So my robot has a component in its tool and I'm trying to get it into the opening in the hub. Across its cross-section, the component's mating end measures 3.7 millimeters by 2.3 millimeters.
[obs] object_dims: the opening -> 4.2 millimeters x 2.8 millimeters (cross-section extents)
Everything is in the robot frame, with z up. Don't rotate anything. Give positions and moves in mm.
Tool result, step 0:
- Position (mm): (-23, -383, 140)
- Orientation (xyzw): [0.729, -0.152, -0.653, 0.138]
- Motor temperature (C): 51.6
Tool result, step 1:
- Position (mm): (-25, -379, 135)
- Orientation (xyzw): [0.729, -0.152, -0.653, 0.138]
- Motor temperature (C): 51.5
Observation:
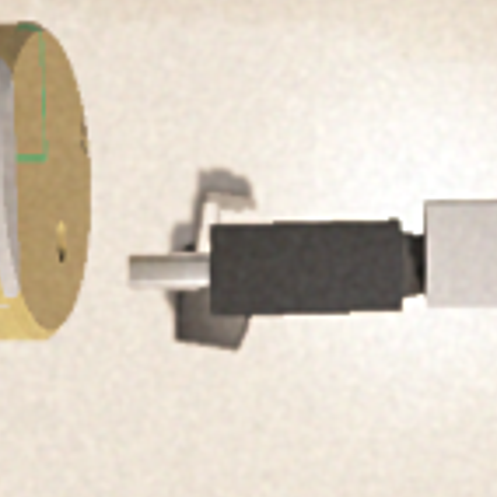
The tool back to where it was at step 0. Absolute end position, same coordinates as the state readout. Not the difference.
(-23, -383, 140)

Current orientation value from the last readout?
[0.729, -0.152, -0.653, 0.138]
